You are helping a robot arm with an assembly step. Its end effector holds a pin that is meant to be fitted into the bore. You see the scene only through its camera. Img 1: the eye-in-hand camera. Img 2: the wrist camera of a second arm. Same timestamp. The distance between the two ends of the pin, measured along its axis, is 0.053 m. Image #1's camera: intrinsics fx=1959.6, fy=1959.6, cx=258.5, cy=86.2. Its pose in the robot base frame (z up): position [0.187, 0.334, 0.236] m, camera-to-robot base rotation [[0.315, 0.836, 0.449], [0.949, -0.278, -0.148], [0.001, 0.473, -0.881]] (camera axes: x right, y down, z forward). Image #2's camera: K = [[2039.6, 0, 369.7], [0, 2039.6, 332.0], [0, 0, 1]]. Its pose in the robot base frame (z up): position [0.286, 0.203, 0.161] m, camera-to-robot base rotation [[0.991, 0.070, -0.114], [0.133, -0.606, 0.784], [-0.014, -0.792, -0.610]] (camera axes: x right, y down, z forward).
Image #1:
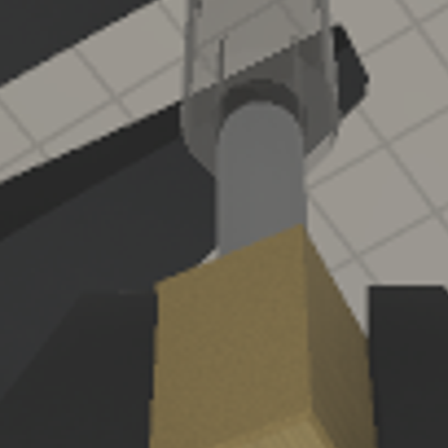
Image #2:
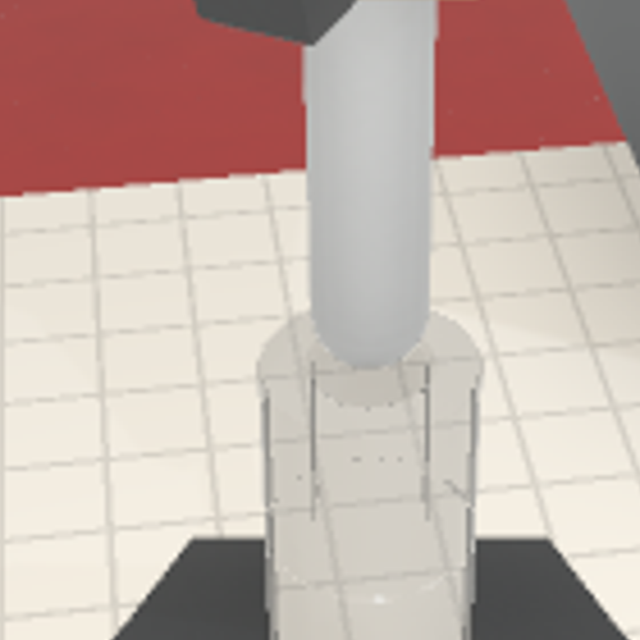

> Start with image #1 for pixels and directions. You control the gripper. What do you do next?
It's lined up and straight, so guide it straight in.
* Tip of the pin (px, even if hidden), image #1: (260, 124)
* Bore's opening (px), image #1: (260, 120)
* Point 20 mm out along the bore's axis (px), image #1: (262, 240)
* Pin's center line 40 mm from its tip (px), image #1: (265, 394)
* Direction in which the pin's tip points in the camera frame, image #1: [-0.01, -0.48, 0.88]
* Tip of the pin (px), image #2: (369, 355)
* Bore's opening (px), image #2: (370, 364)
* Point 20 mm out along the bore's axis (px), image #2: (370, 101)
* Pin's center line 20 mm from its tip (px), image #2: (369, 89)
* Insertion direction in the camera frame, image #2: [0.00, 0.79, 0.61]
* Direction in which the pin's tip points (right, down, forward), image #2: [0.00, 0.79, 0.61]
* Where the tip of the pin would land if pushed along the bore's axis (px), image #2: (369, 364)
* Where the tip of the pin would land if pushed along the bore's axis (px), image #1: (260, 120)
